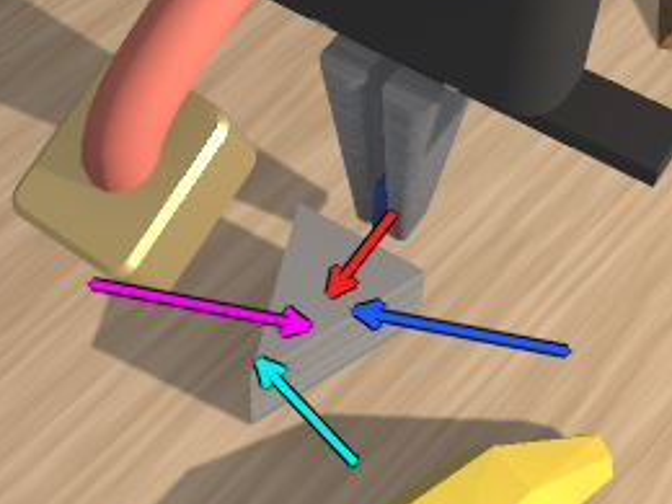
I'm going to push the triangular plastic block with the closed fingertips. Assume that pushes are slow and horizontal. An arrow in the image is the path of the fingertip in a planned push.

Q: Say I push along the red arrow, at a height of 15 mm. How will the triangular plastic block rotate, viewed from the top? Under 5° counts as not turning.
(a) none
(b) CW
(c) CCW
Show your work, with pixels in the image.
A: The push goes from (391, 214) to (331, 292).
In the image, it goes mostly down.
The center of mass is at (324, 307). Projected to the push's height, it's at (324, 301).
The push's line passes through the center of mass.
Pushing down, through the center of mass, slides it with almost no turn.
Answer: a
